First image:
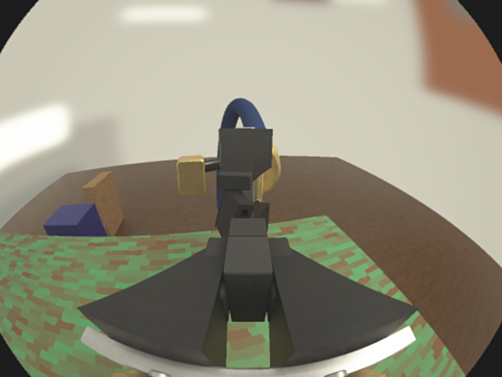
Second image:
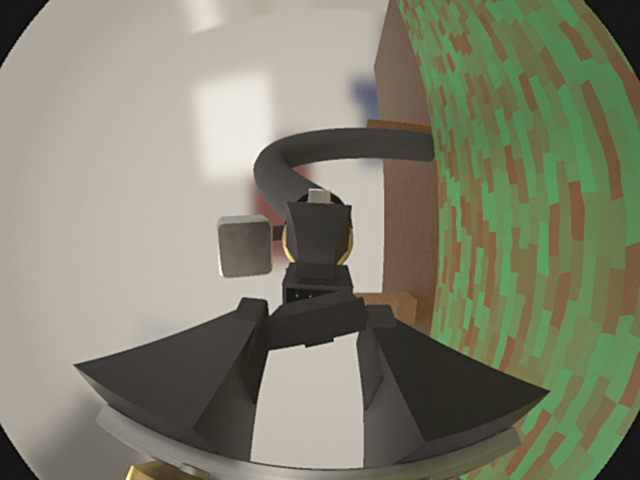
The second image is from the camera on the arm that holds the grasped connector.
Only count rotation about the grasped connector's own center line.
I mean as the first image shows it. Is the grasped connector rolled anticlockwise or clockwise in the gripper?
Clockwise
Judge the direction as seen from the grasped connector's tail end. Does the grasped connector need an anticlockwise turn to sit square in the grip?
No
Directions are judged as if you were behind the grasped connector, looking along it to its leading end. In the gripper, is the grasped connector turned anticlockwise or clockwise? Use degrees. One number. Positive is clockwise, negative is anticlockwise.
-17
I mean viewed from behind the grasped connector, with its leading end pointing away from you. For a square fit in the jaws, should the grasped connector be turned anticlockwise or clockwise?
Clockwise
